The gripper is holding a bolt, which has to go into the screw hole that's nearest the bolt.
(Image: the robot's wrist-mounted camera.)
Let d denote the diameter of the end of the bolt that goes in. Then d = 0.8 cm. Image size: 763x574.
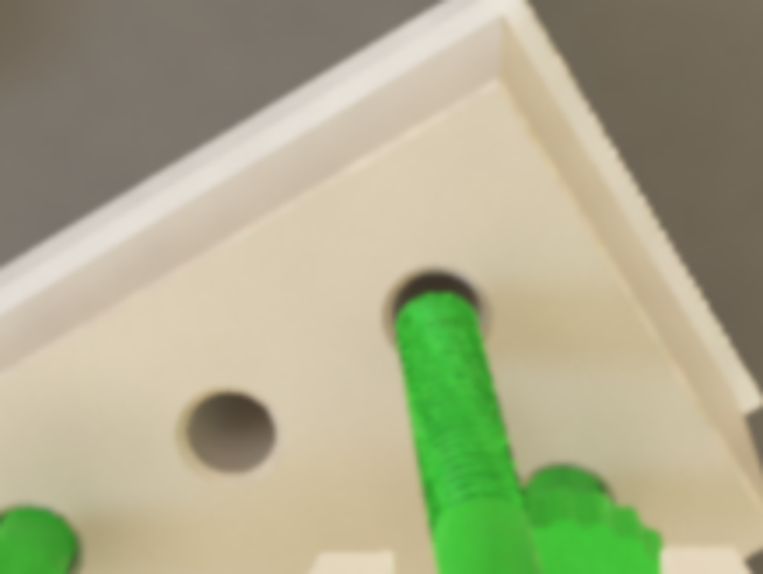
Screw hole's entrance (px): (436, 318)
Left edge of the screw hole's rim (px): (390, 311)
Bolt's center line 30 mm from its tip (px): (482, 540)
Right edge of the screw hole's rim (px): (482, 324)
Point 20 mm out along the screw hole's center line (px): (425, 401)
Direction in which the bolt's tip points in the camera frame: [-0.17, -0.48, 0.86]
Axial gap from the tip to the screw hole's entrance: 1.7 mm
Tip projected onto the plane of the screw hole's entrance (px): (437, 321)
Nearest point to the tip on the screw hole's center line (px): (436, 324)
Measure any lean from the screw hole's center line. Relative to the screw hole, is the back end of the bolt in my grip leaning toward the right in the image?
Yes
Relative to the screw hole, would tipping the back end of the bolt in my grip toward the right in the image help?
No
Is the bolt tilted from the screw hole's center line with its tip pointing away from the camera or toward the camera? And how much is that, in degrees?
Toward, 12°
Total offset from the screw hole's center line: 0.3 mm
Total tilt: 16°
